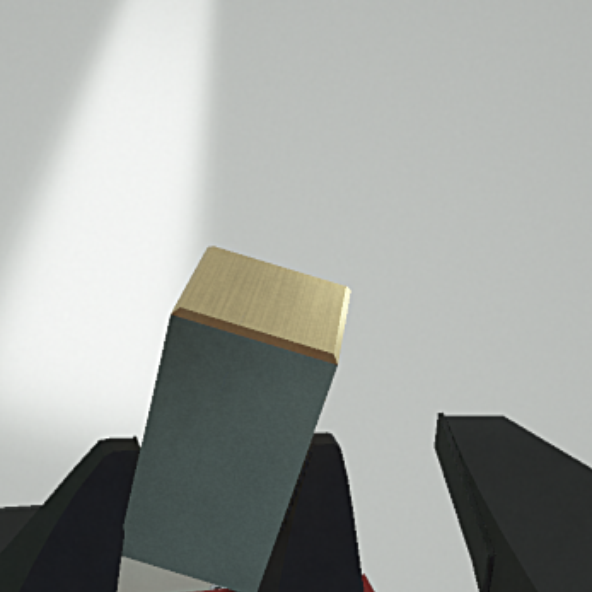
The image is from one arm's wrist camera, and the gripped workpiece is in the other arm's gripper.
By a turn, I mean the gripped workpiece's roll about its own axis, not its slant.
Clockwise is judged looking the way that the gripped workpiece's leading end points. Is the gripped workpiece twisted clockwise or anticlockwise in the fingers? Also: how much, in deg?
30° anticlockwise
